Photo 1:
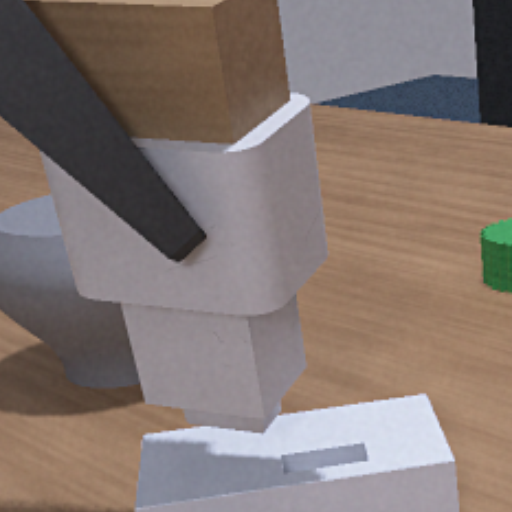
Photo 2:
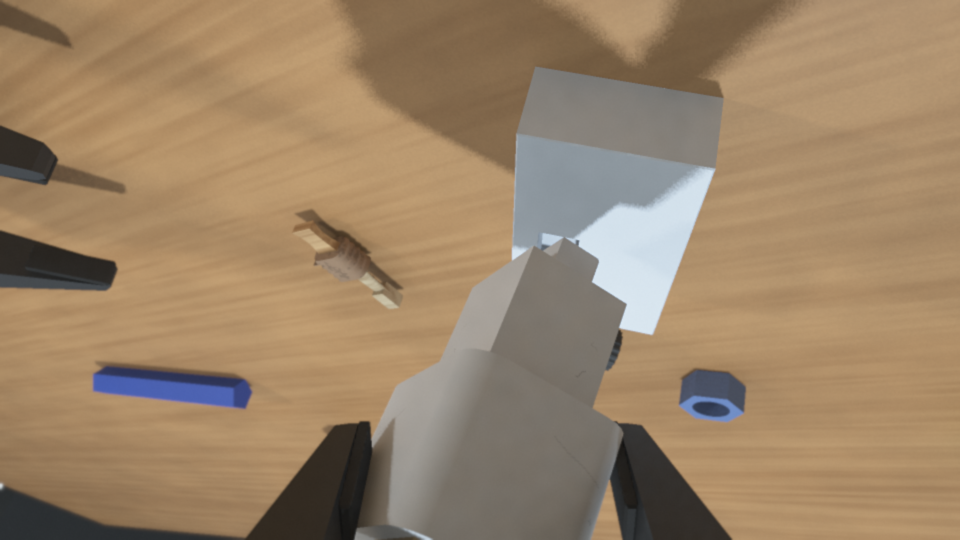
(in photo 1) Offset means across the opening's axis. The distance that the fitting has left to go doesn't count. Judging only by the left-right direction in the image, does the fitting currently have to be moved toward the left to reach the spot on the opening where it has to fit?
No
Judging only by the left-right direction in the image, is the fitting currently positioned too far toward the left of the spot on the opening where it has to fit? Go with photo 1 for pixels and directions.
Yes
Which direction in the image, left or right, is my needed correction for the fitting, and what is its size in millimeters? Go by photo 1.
Right, 19.6 mm
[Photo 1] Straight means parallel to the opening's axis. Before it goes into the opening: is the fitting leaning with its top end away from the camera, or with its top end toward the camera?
toward
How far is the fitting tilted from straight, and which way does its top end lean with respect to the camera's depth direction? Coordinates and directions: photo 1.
7 degrees, top end toward the camera
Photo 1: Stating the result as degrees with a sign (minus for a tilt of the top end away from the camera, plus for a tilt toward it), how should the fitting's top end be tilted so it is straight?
-7°
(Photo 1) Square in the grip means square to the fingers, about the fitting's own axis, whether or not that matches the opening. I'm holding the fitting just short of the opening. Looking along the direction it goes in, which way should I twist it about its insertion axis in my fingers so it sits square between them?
Counterclockwise
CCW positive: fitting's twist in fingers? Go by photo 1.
-28°
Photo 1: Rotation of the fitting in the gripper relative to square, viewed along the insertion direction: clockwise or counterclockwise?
Clockwise
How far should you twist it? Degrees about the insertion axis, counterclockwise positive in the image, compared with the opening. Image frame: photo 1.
+28
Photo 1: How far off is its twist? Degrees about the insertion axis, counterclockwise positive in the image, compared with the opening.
-28
